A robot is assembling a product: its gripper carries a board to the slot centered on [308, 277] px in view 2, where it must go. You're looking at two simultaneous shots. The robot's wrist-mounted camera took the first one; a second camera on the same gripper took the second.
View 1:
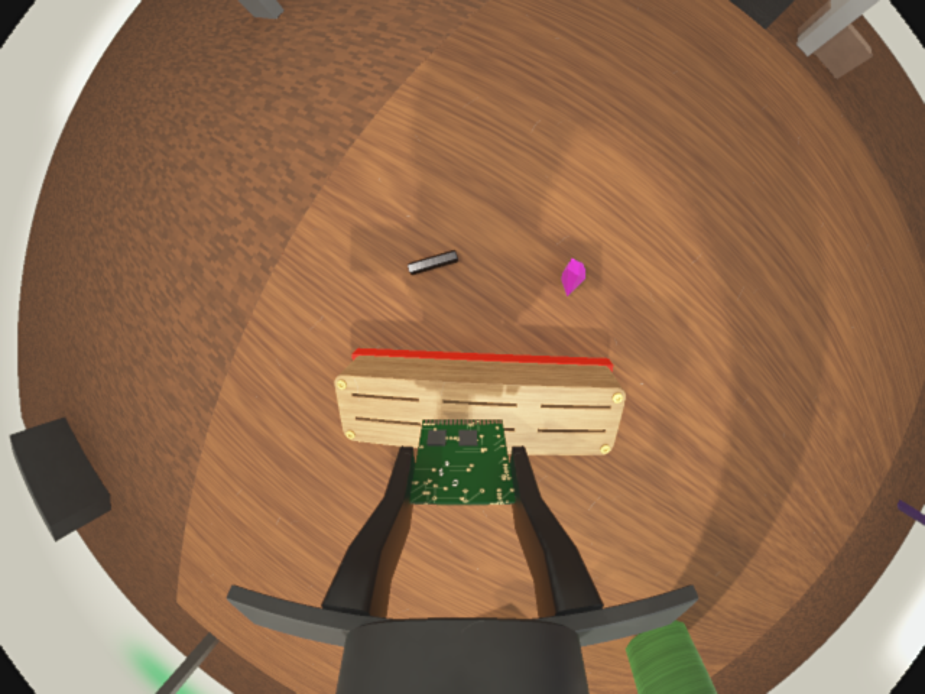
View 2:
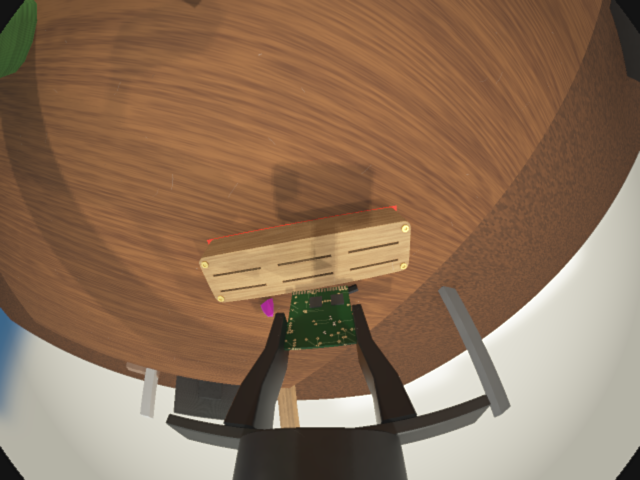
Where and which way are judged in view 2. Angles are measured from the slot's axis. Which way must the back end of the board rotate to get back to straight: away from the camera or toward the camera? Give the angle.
Away from the camera, 3.7°
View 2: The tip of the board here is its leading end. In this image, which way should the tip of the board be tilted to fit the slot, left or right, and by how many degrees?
Left, 6.1 degrees
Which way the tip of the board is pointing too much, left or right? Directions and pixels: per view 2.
It points too much to the right.
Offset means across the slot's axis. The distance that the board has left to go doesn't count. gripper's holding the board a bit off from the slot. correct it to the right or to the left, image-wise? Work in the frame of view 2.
to the left
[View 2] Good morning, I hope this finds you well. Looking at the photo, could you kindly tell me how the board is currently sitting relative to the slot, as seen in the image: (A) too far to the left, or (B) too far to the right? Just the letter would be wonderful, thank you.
B
